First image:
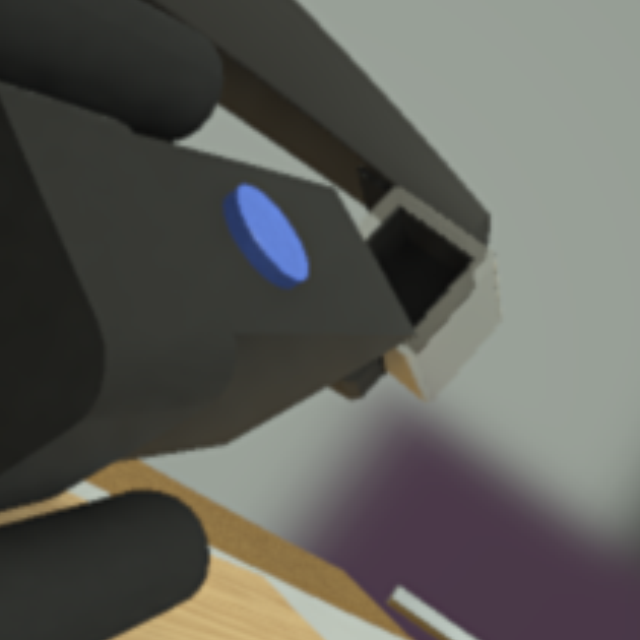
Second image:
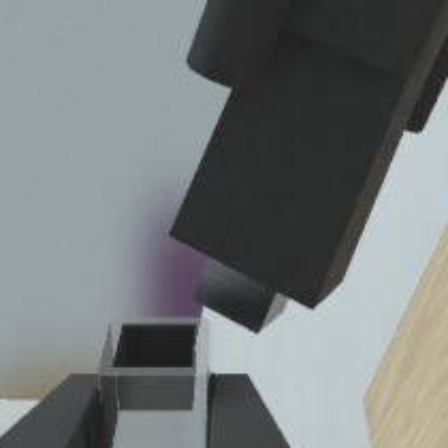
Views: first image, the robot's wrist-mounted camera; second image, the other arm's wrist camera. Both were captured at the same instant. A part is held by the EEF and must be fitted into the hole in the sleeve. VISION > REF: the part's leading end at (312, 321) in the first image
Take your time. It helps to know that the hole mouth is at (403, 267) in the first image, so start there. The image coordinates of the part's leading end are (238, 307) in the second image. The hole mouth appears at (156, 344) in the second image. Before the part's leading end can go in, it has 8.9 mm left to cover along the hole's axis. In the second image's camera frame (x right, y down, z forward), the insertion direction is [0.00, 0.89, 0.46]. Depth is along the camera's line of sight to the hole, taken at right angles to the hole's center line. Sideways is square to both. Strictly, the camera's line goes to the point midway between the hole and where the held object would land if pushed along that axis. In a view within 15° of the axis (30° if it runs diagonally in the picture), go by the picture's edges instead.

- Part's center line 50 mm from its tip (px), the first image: (73, 314)
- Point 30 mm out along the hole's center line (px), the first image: (364, 158)
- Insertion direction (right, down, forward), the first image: [0.34, 0.32, 0.89]
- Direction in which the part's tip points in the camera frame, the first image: [0.49, -0.03, 0.87]
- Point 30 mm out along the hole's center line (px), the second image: (148, 203)
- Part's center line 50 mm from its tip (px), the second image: (345, 54)
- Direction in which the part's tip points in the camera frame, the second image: [-0.36, 0.87, 0.34]
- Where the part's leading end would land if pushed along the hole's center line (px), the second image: (238, 347)
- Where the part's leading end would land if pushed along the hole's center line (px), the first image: (327, 343)
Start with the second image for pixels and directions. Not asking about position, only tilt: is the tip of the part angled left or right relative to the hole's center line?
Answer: Left
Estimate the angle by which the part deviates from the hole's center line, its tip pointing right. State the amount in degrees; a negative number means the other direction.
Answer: -21
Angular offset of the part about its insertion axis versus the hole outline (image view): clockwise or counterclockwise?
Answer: clockwise
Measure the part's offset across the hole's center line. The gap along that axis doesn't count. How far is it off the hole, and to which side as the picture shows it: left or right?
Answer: 15.7 mm to the right
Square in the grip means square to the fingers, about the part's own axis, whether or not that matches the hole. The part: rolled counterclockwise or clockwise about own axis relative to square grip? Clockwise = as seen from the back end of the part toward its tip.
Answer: Counterclockwise
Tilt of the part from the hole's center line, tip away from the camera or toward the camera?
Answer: Toward
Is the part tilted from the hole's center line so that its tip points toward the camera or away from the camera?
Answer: Toward
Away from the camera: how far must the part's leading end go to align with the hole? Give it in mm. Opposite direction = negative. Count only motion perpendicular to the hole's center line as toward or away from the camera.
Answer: 1.9
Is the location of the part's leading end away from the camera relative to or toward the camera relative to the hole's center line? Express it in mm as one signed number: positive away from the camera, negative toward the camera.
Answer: -1.9
